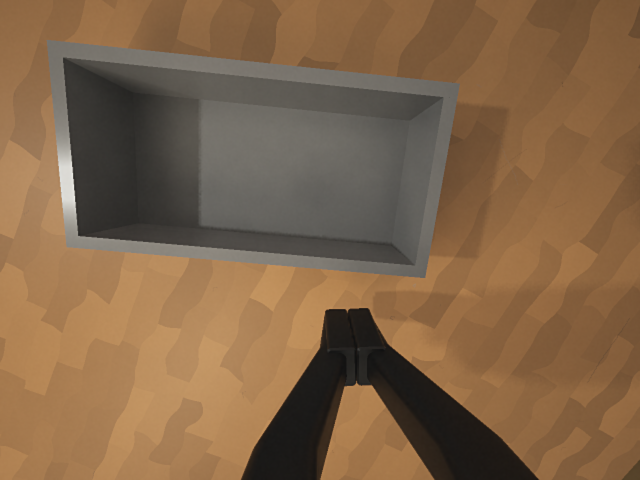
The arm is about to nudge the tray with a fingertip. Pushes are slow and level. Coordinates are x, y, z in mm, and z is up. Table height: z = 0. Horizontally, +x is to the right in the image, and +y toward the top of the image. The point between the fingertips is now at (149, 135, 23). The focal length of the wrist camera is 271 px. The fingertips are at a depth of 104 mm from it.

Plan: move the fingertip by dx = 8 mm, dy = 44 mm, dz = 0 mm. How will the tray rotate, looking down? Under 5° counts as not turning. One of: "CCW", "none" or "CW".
CCW

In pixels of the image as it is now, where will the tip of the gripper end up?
(372, 209)
